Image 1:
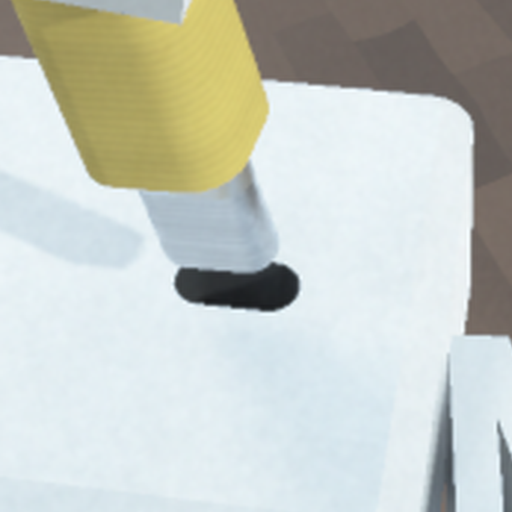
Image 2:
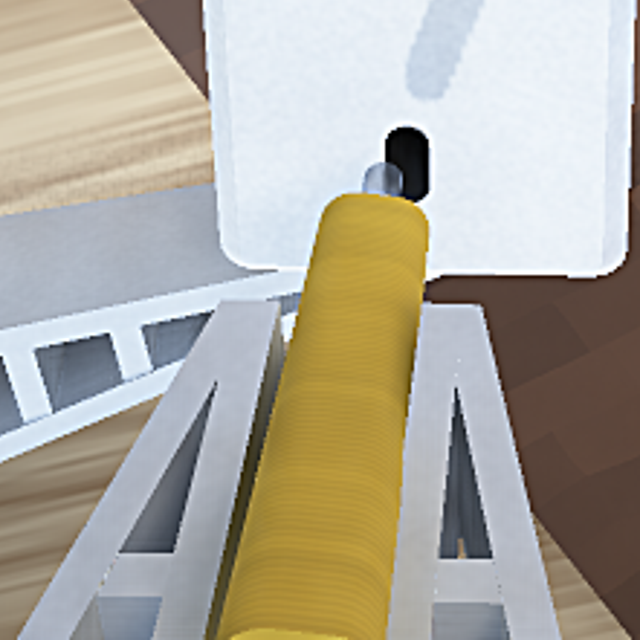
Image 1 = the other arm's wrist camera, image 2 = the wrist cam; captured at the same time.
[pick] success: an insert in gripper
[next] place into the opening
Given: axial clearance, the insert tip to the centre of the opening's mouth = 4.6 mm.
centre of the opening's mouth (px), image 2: (407, 165)
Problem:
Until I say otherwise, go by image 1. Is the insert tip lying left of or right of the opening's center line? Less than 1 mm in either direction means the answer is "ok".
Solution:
ok
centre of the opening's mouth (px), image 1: (237, 283)
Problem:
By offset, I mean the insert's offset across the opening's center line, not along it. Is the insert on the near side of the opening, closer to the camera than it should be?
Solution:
Yes
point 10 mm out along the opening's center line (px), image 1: (223, 157)
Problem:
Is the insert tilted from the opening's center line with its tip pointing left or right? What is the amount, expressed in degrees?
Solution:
right, 11°
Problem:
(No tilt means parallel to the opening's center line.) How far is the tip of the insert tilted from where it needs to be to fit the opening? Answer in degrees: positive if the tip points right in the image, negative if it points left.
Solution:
+11°
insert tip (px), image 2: (380, 202)
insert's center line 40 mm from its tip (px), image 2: (319, 544)
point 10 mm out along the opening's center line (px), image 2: (392, 251)
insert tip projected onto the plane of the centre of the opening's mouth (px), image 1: (229, 305)
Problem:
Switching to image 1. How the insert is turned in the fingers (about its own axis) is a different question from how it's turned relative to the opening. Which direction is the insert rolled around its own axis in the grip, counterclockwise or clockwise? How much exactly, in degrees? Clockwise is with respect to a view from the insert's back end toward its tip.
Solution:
clockwise, 8°
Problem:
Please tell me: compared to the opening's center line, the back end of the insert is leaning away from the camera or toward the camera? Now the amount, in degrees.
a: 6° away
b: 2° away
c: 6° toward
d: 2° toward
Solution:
a
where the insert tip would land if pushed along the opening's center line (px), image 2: (387, 163)
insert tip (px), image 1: (223, 249)
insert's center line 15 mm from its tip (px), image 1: (137, 31)
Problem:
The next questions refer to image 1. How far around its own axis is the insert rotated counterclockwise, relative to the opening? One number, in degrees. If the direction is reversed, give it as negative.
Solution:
-8
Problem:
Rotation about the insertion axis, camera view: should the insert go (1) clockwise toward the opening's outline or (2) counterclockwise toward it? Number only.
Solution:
2
